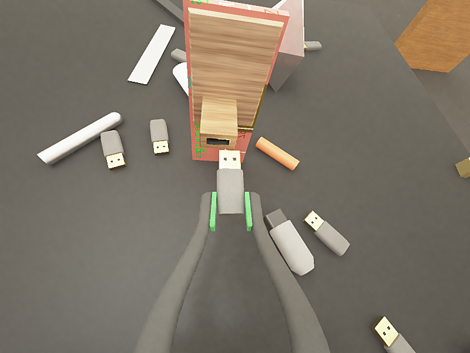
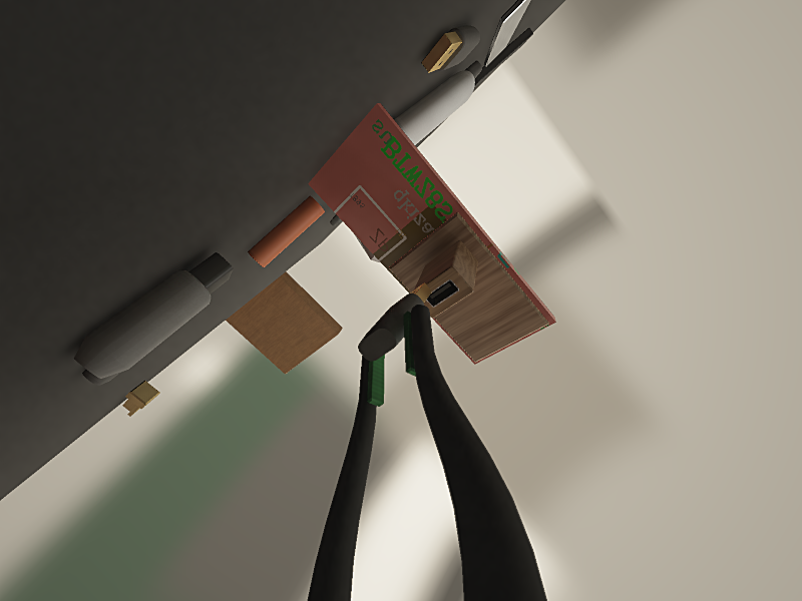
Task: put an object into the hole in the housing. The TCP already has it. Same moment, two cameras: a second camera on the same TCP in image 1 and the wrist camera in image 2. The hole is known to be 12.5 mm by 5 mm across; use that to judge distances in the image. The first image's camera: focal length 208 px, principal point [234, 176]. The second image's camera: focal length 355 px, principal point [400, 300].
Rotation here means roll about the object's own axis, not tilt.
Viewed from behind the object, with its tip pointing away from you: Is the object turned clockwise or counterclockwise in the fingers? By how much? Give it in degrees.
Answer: clockwise, 5°
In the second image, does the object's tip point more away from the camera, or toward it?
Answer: away
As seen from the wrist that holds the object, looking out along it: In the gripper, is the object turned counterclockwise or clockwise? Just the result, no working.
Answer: clockwise
